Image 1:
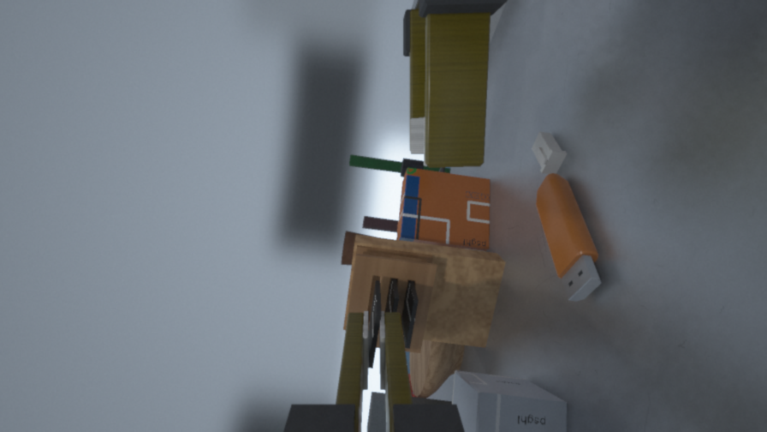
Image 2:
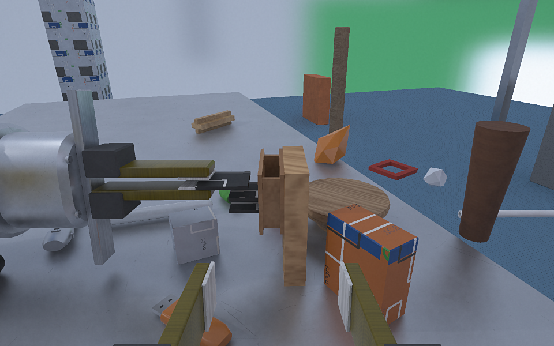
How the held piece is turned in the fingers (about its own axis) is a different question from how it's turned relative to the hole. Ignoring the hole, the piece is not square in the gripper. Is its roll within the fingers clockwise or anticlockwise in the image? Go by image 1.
Clockwise
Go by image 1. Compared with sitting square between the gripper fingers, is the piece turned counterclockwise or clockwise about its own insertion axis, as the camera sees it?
Clockwise
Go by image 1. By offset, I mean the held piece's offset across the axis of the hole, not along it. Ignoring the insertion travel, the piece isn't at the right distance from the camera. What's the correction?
Move it farther from the camera.
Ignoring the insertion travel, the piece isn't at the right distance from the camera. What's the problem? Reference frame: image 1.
It's too close to the camera.
